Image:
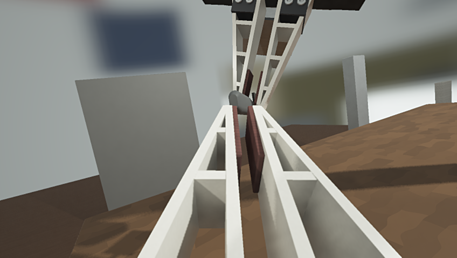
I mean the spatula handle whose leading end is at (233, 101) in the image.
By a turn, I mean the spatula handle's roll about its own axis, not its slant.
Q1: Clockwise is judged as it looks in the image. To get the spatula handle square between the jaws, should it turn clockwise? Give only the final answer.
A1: yes
